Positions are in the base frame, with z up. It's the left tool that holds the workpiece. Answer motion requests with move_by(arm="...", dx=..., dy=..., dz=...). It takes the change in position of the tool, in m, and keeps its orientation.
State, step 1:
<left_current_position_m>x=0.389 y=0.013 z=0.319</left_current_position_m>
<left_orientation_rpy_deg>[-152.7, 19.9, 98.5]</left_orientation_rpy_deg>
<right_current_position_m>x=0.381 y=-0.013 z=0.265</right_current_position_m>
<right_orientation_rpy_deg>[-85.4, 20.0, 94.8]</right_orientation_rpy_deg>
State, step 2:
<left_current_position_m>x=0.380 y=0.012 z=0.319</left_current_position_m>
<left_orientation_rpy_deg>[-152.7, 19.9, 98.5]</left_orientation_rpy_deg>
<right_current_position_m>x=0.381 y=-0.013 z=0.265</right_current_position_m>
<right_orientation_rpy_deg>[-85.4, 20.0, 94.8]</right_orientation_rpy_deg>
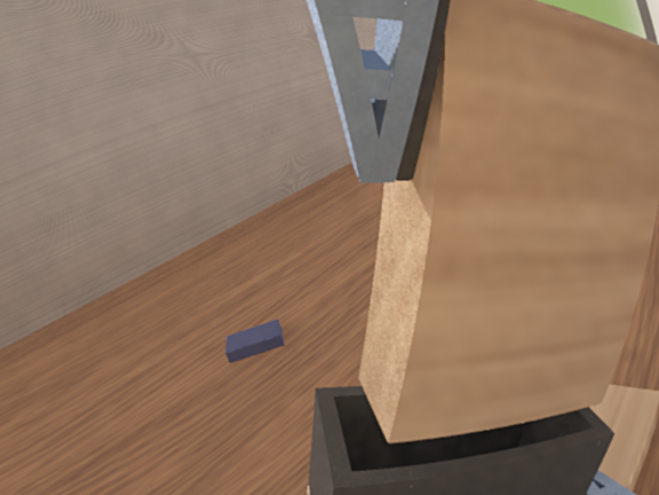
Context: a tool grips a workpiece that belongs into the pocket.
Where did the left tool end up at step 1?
x=0.389 y=0.013 z=0.319
